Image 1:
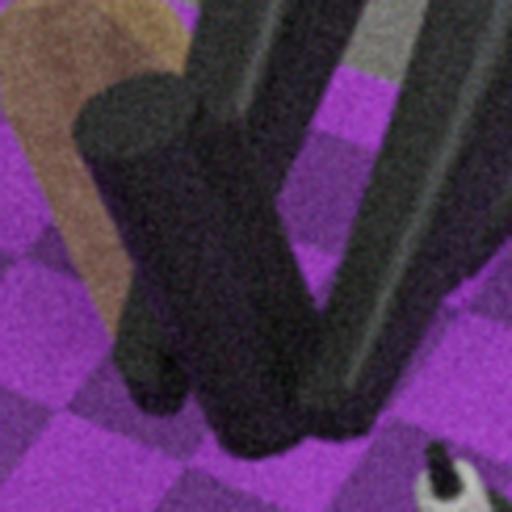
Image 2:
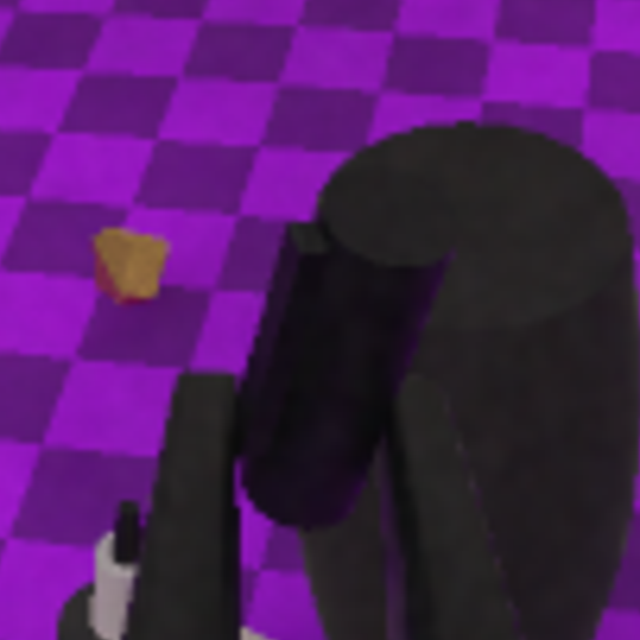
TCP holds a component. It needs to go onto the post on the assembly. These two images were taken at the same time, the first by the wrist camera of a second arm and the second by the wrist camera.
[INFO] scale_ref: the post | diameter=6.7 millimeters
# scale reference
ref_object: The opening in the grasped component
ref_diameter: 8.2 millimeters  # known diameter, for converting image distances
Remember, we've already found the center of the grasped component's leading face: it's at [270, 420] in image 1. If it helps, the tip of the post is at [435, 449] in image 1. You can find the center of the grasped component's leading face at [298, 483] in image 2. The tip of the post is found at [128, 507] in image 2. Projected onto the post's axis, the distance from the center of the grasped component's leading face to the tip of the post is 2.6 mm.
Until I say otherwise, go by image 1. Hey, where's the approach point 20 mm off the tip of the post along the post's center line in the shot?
[390, 310]
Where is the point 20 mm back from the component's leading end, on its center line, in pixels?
[195, 250]
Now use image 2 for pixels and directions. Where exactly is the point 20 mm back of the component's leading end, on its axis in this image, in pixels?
[349, 336]
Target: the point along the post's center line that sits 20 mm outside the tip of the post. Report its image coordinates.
[131, 335]
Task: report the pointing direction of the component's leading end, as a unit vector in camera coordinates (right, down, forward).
[-0.16, 0.63, 0.76]
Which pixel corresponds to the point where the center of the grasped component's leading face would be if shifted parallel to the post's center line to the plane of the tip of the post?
[296, 503]
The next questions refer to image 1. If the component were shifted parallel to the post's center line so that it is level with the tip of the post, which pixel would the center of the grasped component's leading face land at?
[277, 436]
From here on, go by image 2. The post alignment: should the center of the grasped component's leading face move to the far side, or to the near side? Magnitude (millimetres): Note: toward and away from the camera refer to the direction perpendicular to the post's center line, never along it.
Near side, 1.7 mm
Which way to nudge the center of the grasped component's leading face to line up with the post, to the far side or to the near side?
Near side
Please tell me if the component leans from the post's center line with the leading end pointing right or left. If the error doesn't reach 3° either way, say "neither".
Left
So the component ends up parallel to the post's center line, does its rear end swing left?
Yes
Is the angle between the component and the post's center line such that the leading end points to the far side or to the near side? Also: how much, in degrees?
Far side, 8°
